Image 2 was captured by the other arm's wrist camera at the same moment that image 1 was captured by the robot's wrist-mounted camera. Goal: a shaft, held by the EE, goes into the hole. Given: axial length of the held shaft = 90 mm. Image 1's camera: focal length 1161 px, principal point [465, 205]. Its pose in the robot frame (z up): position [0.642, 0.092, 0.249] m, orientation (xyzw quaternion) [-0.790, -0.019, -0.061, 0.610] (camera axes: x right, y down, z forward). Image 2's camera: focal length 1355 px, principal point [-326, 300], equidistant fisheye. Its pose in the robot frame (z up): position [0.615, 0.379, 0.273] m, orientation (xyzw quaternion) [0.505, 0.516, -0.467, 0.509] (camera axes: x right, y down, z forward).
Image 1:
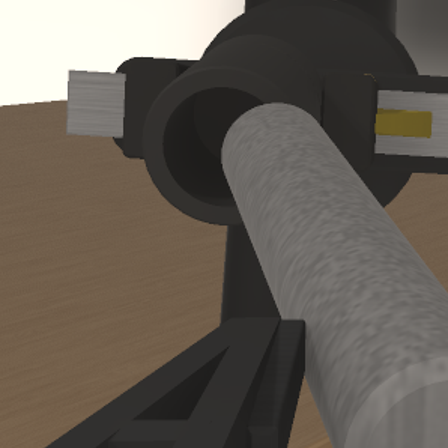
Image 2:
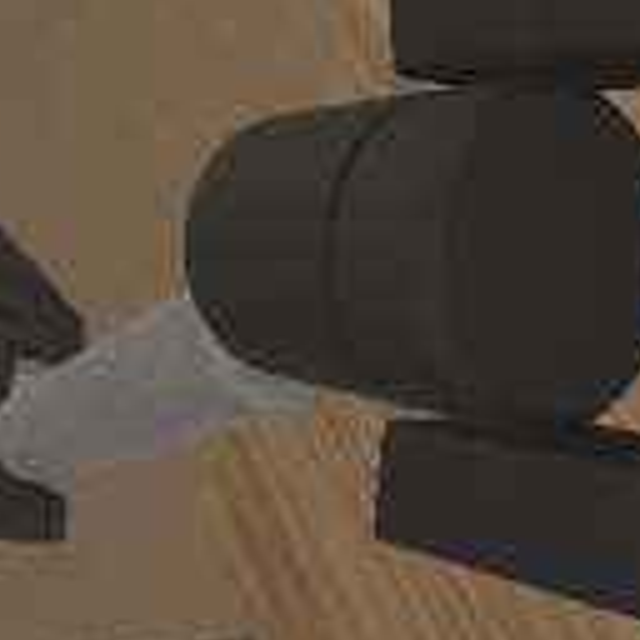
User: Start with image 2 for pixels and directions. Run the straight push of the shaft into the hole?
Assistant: Not yet. Tilt the shaft's tail end 15 deg toward the top of the picture and 3 deg toward the viewer, pivoting on its leading end. Move the shaft 7.8 mm toward the top of the picture. Then guide it straight in.
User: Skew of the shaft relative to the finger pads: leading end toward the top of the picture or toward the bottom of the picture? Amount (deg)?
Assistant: Up, 15 deg
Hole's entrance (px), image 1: [224, 147]
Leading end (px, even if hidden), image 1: [274, 152]
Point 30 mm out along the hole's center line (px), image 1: [187, 199]
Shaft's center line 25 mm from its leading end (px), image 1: [303, 203]
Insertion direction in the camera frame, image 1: [-0.04, -0.26, 0.96]
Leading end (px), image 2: [280, 326]
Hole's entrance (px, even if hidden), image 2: [299, 245]
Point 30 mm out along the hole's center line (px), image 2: [176, 241]
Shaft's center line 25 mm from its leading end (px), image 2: [187, 369]
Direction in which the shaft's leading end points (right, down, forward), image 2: [0.00, -0.21, -0.98]
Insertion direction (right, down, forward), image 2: [0.04, 0.05, -1.00]
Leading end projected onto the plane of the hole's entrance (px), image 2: [293, 328]
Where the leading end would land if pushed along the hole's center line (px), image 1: [276, 148]
